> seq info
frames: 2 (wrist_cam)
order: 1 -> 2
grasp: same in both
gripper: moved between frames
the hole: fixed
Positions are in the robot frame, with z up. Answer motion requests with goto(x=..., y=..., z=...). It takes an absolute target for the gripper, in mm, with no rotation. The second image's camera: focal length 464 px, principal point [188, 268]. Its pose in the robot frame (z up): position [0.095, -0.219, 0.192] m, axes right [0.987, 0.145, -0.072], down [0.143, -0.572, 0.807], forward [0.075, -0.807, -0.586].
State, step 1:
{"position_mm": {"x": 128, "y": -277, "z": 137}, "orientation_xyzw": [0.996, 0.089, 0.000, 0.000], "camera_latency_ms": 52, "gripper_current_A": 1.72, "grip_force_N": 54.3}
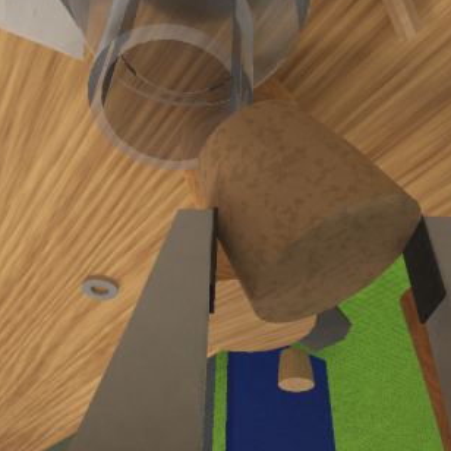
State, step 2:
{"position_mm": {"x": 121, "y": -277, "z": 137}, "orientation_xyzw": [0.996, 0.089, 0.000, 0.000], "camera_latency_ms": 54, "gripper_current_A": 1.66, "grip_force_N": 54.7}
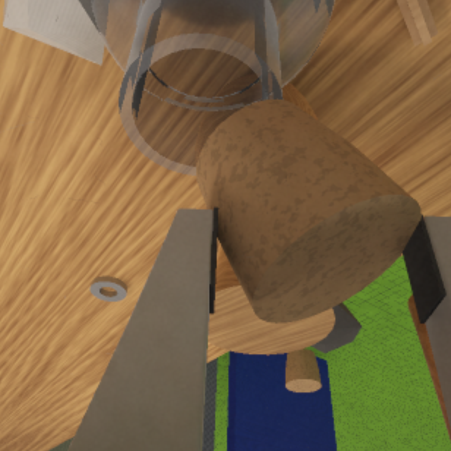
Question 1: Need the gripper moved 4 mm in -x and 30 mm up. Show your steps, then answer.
Now at {"x": 121, "y": -277, "z": 137}
Move by {"x": -4, "y": 0, "z": 30}
x: 121 - 4 = 117
y: -277 + 0 = -277
z: 137 + 30 = 167
=> goto(x=117, y=-277, z=167)
